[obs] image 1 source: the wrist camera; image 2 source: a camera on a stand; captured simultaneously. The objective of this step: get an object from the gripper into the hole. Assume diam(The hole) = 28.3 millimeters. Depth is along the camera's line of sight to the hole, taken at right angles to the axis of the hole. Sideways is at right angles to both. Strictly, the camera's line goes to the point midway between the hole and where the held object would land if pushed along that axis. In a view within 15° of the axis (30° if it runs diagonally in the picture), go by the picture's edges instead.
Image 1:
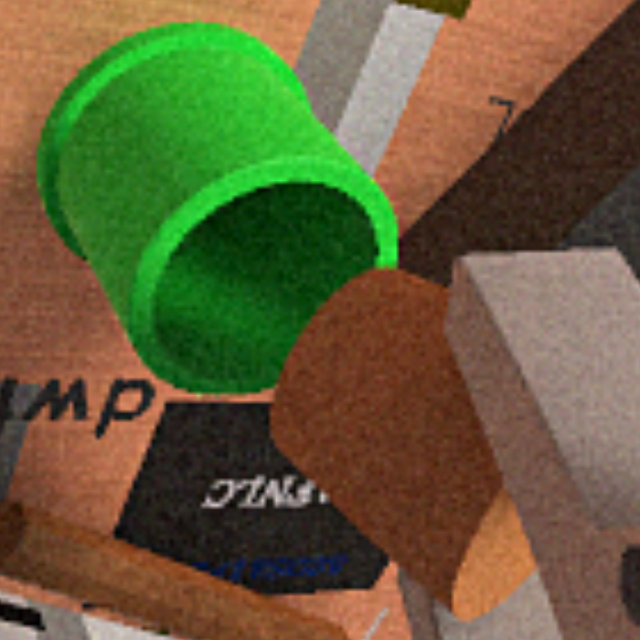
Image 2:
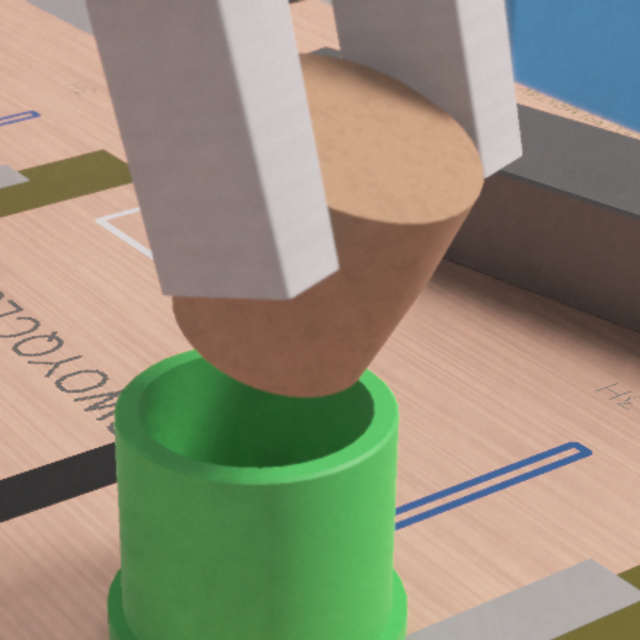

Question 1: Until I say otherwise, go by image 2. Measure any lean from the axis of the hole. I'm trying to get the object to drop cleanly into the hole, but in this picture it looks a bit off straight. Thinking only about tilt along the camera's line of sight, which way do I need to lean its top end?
Away from the camera
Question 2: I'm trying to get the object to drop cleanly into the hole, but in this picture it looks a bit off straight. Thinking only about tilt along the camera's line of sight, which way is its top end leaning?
Toward the camera
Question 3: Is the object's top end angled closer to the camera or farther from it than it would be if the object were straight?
It's angled closer to the camera.
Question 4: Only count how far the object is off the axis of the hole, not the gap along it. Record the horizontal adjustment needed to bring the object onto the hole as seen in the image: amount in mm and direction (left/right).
2 mm left
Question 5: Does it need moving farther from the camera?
Yes.
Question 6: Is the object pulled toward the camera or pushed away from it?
pulled
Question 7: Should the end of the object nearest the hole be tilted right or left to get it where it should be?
right
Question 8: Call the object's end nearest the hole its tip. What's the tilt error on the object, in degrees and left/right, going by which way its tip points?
18° left
